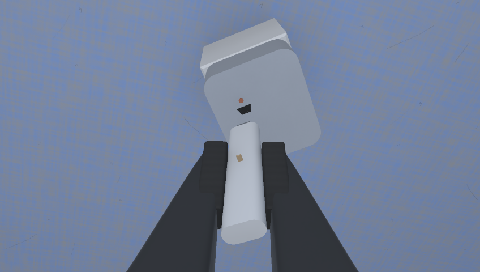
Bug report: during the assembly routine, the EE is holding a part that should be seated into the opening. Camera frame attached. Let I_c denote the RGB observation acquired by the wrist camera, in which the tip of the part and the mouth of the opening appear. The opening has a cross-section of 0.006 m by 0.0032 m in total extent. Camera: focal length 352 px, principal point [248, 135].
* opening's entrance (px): [245, 109]
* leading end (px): [244, 125]
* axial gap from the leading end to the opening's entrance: 9 mm
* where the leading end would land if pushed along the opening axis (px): [243, 116]
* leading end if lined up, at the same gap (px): [246, 118]

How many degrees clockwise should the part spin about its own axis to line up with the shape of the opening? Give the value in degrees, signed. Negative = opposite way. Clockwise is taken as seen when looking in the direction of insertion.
-1

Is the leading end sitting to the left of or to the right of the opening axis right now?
left

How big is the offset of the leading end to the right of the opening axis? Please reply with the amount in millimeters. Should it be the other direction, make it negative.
-1

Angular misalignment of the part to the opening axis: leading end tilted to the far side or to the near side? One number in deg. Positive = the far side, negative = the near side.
-1

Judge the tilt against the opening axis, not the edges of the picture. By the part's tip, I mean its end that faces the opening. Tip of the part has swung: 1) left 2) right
2

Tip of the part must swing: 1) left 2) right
1

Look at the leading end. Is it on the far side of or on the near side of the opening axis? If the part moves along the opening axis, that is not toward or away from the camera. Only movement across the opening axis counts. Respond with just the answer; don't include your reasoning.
far side

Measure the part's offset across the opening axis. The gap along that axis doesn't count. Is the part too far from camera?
Yes
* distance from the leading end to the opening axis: 3 mm
